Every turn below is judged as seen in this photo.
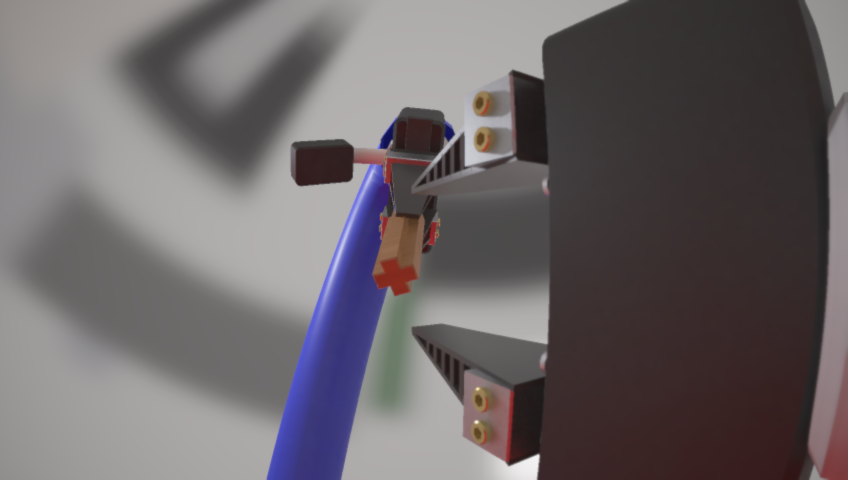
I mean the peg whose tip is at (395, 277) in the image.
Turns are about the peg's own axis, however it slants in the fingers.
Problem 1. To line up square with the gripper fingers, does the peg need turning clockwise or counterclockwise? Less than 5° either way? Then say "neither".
Clockwise
